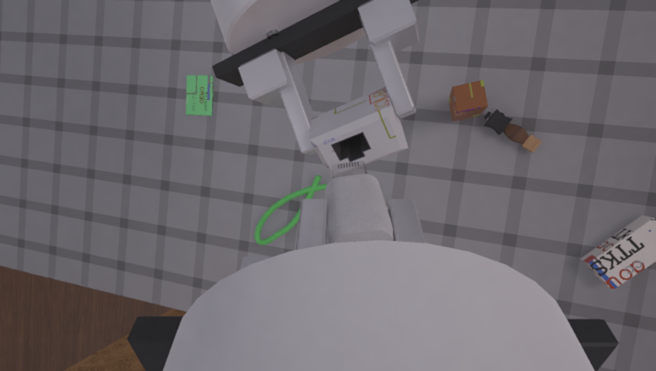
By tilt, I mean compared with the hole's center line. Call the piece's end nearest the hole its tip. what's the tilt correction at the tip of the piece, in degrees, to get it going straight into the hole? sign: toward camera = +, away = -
+8.3°
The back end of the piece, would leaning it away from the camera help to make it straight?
Yes
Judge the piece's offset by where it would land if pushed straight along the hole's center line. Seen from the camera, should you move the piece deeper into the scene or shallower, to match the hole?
Shallower
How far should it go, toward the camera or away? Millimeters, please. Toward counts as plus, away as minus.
+3.7 mm
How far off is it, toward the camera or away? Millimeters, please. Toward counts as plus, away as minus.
-3.7 mm
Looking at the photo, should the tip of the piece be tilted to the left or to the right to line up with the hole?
To the right.
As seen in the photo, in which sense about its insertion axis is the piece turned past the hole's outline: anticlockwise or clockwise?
clockwise
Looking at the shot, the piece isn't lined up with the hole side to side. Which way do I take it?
Right
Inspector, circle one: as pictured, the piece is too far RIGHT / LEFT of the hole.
Left
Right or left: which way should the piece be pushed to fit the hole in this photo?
It should be pushed to the right.
